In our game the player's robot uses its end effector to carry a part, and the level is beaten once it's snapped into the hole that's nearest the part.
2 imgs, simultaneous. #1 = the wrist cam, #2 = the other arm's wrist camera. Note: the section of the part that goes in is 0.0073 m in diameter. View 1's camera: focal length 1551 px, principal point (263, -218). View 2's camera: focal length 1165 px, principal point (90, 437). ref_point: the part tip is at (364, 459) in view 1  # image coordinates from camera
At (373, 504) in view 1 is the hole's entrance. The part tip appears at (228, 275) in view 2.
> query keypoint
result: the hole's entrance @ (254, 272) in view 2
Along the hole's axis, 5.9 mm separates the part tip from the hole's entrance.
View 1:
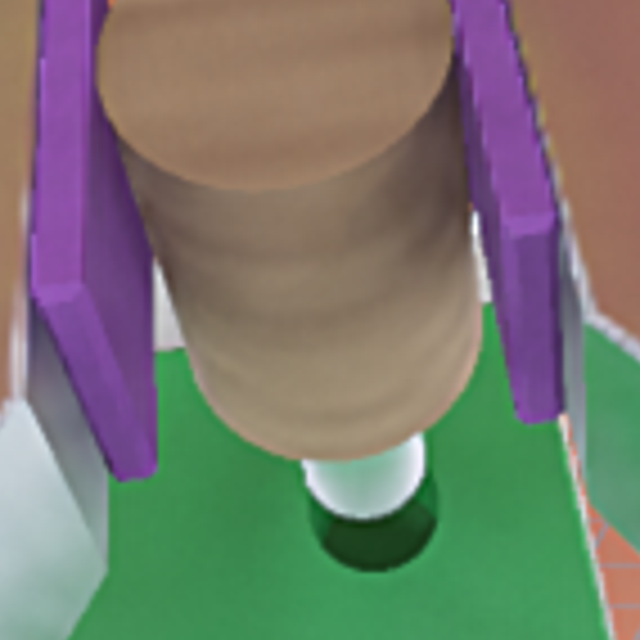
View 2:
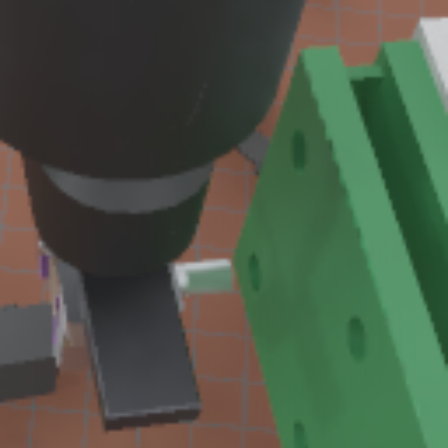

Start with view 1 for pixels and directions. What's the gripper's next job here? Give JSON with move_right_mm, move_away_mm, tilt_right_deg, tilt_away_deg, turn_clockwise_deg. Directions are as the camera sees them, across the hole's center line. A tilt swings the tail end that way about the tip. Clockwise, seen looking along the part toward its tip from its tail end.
{"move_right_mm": 0.0, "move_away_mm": 0.0, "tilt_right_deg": 0, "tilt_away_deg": 0, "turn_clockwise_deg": 0}
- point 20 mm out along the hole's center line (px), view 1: (337, 336)
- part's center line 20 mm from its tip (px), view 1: (324, 276)
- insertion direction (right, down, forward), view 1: [0.14, 0.76, 0.64]
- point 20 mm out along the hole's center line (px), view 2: (167, 282)
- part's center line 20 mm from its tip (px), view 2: (141, 284)
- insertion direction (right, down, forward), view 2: [0.98, -0.12, 0.14]
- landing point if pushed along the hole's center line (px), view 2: (254, 272)
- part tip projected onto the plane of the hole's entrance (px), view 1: (373, 504)
